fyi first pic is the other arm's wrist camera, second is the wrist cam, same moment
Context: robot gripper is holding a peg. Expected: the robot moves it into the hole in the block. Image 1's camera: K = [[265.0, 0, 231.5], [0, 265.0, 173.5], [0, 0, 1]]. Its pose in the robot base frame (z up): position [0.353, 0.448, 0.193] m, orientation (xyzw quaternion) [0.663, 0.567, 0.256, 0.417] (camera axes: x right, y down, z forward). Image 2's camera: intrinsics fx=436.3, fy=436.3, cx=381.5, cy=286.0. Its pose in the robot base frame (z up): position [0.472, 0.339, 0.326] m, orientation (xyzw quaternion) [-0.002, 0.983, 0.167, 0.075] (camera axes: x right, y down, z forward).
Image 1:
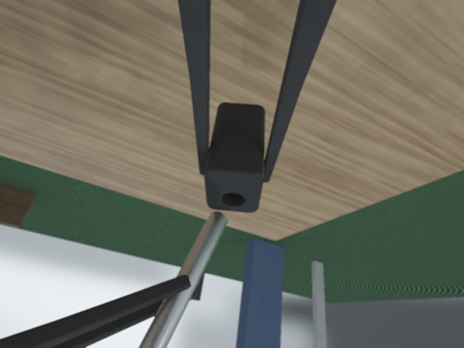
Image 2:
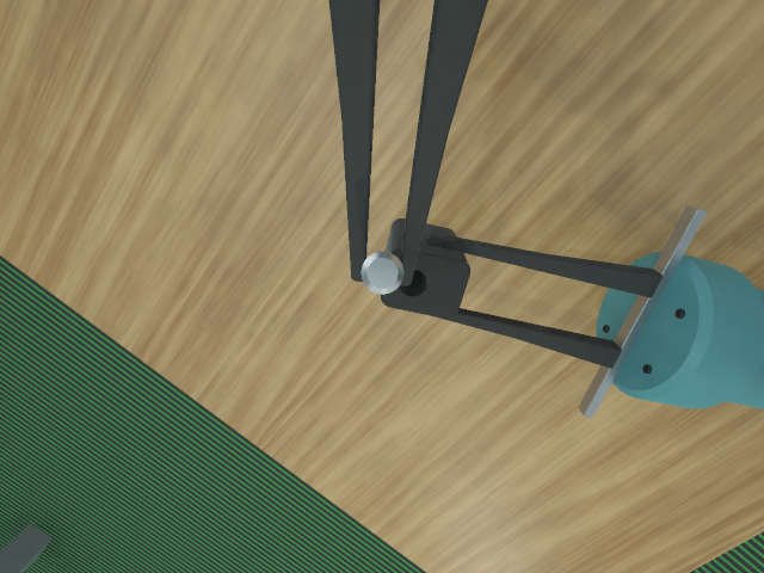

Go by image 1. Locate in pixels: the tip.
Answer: (220, 215)

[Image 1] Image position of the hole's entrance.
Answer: (233, 199)

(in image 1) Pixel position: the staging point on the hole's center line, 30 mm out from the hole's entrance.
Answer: (227, 248)

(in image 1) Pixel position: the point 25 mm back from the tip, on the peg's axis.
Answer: (202, 250)

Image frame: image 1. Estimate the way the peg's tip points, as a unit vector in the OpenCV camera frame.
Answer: [0.40, -0.73, 0.56]

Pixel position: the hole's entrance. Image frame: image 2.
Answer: (412, 283)

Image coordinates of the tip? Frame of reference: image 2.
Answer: (382, 262)

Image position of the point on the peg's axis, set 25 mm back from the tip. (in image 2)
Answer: (382, 264)

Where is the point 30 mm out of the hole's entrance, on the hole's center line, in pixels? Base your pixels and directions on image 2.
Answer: (415, 310)

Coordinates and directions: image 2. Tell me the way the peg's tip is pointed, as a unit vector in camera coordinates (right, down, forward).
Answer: [0.00, -0.09, 1.00]

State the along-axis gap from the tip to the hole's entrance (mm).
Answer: 2

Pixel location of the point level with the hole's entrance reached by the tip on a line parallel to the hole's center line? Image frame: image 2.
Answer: (382, 261)

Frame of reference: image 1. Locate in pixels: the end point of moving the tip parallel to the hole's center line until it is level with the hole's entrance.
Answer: (220, 213)

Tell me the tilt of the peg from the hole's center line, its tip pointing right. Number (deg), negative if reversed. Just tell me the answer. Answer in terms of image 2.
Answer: -2

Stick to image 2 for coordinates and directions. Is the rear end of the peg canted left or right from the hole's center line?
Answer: right

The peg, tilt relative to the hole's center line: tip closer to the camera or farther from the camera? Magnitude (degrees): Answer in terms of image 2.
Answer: 18 degrees farther

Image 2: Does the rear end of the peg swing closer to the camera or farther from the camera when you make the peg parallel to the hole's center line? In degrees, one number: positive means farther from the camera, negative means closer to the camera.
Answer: +18

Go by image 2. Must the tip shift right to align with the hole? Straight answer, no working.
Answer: yes

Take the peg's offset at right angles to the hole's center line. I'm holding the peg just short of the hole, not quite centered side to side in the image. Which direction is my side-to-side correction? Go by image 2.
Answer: Rightward.

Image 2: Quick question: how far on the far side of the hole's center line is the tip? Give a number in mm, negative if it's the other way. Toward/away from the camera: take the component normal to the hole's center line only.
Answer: -11

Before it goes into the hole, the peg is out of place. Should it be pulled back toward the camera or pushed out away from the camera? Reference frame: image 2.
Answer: Pushed out
